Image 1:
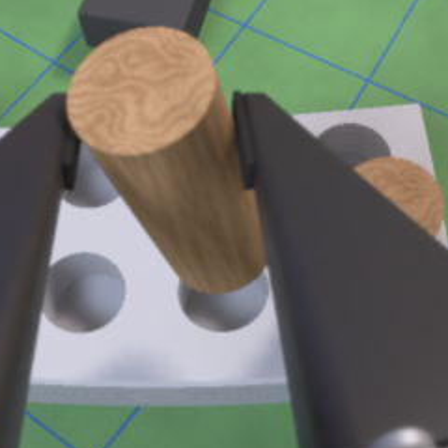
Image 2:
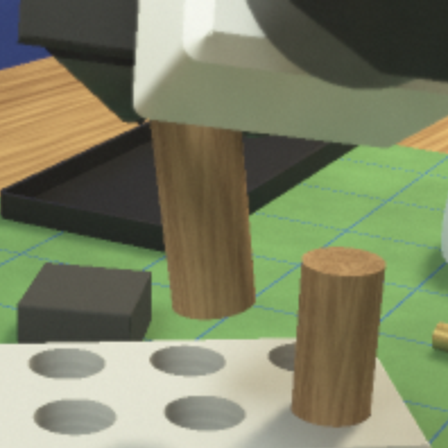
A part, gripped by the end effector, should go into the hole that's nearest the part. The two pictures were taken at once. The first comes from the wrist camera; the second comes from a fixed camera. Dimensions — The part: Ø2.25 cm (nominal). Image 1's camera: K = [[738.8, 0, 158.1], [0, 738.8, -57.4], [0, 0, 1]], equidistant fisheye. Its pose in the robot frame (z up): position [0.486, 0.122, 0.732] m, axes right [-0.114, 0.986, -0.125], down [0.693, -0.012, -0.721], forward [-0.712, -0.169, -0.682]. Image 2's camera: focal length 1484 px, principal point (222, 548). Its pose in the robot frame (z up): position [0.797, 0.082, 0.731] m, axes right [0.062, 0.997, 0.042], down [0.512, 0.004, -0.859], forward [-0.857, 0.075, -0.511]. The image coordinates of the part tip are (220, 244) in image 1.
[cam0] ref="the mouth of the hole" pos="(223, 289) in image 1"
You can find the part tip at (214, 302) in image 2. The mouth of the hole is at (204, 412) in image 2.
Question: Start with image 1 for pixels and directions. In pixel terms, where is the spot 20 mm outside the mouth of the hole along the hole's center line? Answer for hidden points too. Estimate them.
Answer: (218, 261)

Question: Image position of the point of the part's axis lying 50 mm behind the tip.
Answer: (158, 125)

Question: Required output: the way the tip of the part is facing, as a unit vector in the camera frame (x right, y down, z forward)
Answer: [0.26, 0.70, 0.67]

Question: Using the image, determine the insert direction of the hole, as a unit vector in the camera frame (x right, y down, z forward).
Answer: [0.13, 0.72, 0.68]

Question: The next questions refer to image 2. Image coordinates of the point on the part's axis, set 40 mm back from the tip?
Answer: (198, 154)

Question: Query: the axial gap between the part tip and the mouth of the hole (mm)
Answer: 33.2 mm

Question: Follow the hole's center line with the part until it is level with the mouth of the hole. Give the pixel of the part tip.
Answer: (209, 414)

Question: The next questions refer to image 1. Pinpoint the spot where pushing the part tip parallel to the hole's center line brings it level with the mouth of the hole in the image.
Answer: (227, 294)

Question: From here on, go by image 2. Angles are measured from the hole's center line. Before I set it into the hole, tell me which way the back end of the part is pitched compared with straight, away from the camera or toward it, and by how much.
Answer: Toward the camera by 2°

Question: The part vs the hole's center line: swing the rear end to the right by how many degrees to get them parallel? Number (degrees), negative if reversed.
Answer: 8

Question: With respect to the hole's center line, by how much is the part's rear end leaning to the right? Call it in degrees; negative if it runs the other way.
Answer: -8

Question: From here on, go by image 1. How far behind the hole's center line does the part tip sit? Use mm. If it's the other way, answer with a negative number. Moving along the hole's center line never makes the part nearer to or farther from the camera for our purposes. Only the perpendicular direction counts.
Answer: -1.6
